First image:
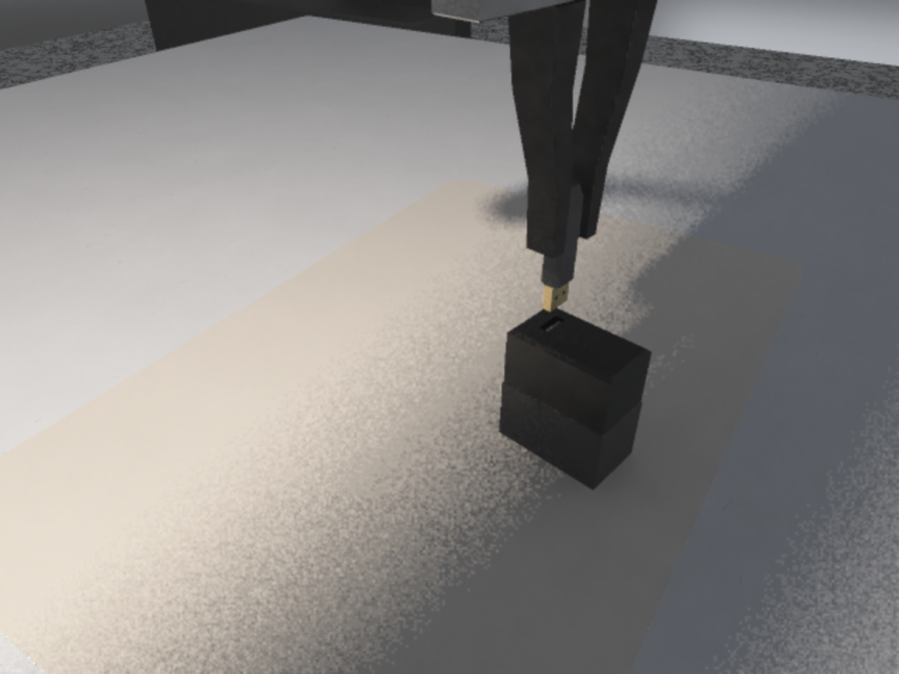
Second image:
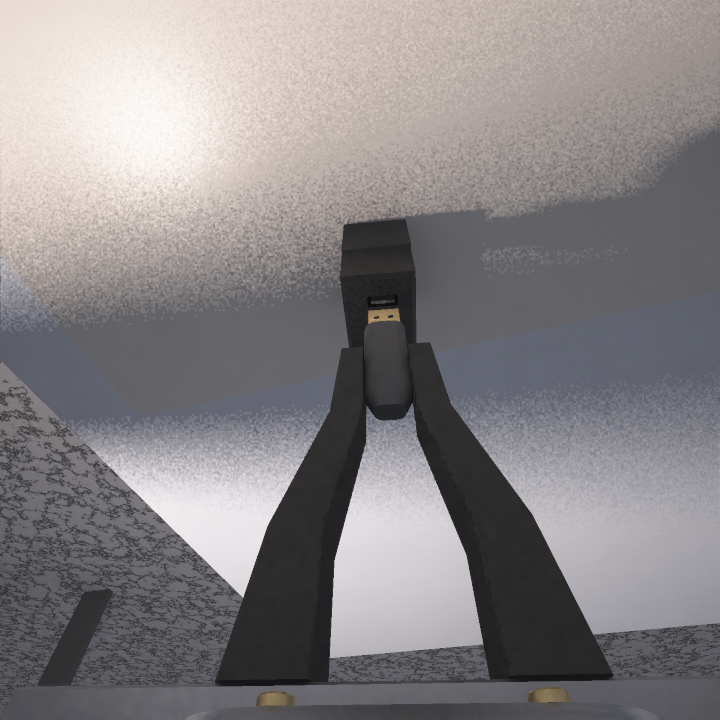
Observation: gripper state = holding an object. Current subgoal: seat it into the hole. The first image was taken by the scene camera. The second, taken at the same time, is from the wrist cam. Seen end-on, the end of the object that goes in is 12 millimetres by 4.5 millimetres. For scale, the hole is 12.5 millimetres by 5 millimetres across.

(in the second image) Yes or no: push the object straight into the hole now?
Yes. It's lined up and straight, so push it straight in.
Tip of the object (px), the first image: (554, 304)
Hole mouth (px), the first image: (552, 323)
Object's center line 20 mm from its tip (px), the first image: (559, 262)
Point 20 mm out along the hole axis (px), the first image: (556, 283)
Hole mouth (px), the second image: (382, 301)
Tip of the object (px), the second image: (383, 314)
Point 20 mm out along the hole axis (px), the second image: (384, 327)
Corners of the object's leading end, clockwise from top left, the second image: (367, 310), (398, 308), (399, 317), (368, 320)
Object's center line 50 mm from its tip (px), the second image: (389, 402)
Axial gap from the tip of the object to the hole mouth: 9.9 mm
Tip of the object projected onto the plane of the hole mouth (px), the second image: (382, 301)
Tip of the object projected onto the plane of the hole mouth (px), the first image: (552, 324)
